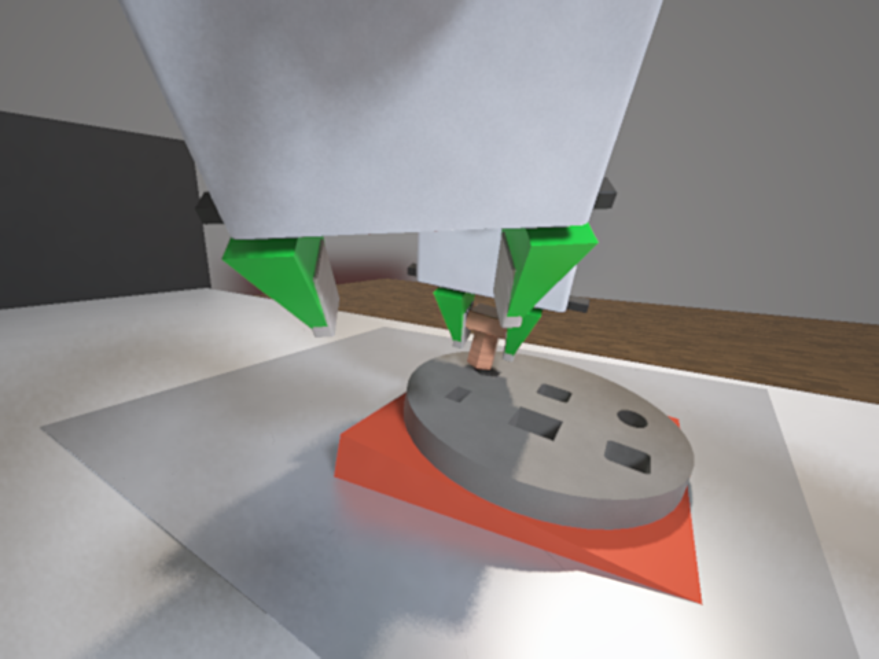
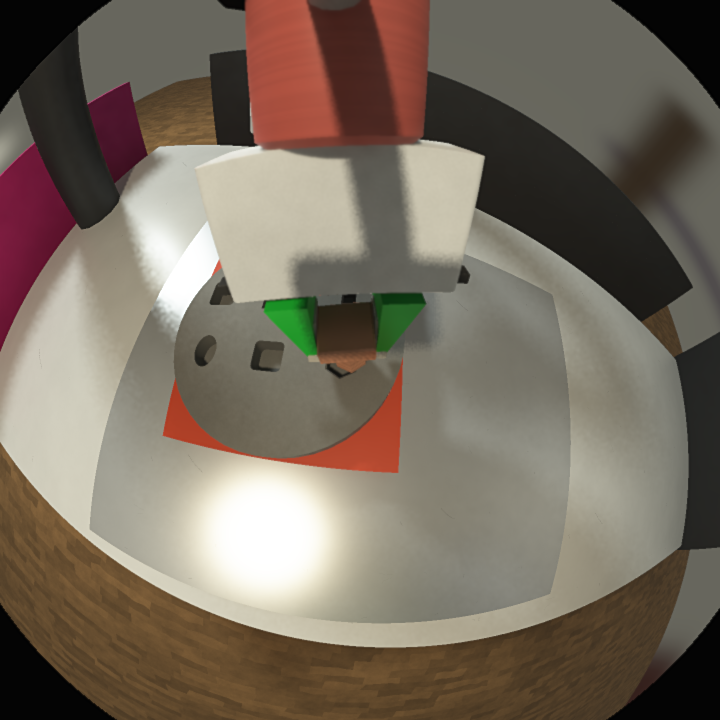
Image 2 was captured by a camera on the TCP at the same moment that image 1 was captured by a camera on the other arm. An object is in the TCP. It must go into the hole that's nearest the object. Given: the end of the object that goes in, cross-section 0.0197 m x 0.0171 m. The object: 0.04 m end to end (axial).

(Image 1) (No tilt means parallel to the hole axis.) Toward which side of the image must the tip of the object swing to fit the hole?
Right
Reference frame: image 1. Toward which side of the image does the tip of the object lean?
Left
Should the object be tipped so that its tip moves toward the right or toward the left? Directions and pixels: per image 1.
Its tip should move toward the right.
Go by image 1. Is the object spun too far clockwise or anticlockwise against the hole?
anticlockwise
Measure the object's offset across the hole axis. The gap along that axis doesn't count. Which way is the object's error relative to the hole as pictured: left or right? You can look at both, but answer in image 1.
Left
